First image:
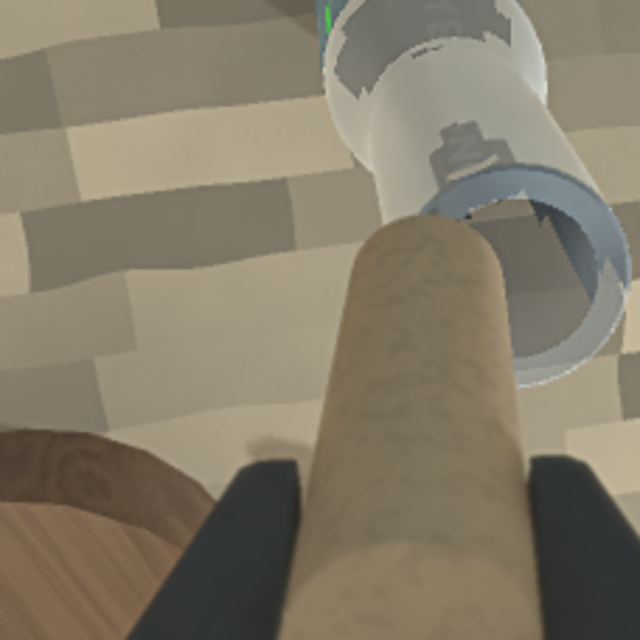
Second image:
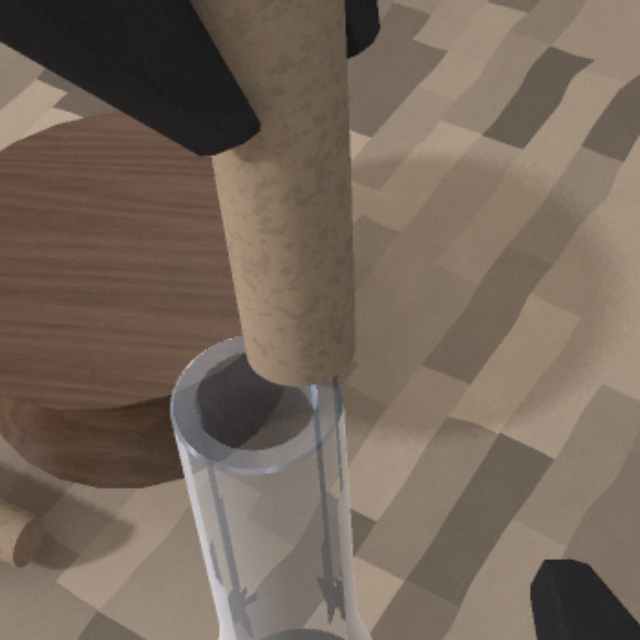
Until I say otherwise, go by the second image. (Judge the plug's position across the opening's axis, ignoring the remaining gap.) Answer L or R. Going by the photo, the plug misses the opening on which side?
R
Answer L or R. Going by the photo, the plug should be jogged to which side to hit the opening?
L
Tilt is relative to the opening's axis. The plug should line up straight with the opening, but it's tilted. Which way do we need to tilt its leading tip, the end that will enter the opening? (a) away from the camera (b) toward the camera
a
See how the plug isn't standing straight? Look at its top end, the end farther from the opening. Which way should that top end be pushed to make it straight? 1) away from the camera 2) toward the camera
2
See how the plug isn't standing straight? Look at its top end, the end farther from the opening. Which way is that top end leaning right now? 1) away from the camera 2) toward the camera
1
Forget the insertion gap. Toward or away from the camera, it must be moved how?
Toward the camera
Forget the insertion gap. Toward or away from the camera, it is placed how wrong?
Too far away from the camera
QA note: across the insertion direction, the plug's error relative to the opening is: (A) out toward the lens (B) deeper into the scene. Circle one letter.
B
